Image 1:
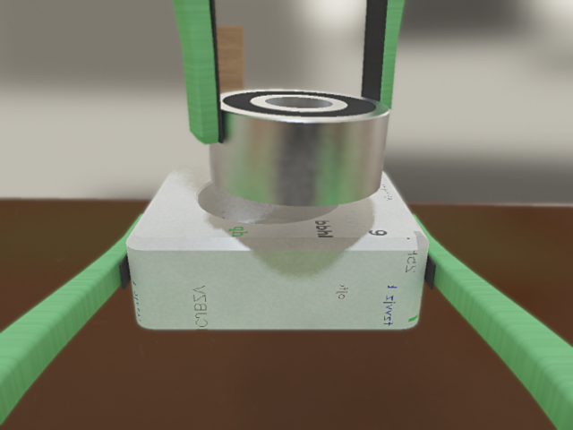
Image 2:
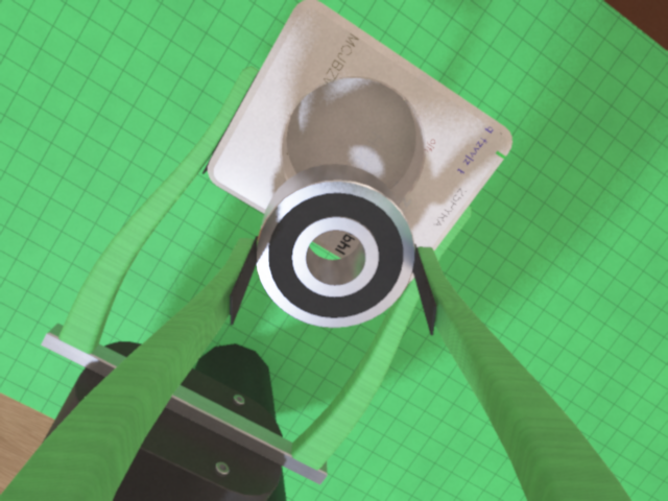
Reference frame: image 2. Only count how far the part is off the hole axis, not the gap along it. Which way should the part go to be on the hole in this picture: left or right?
right

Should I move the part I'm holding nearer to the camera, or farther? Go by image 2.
I should move it nearer.

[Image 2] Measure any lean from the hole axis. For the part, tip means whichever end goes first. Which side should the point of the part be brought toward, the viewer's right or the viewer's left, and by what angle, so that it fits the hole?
The viewer's right, 2°

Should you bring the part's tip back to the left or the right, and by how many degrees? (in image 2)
The right, 2°

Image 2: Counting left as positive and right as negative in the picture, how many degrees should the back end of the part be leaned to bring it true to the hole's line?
2°
